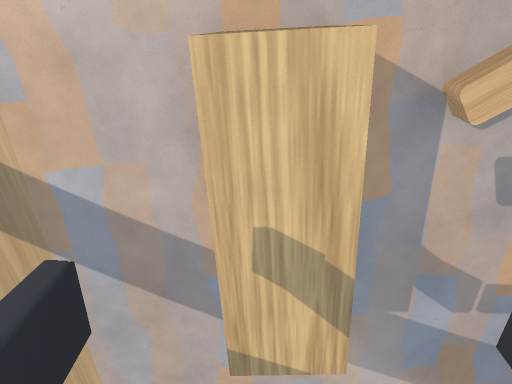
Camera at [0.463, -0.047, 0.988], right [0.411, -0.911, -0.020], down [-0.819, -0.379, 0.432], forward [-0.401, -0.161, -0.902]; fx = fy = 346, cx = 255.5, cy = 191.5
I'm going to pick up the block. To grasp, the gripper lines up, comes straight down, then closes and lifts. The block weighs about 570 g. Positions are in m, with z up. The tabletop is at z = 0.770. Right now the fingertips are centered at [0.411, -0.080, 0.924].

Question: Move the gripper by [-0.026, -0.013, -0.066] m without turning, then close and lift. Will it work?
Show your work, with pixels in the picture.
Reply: Open fingertips: [168, 245] and [398, 253]
Their height above the table: 0.089 m
Way in: clear.
The fingers overlap it by 0.006 m from their tips.
Width at the pads: 0.062 m
Once gripped, the pads press on it about 5° from head-on.
Weight: about 570 g
Center of mass: [280, 195], 0.007 m horizontally from the middle of where it's gripped
The pads can hold that.
Answer: Yes
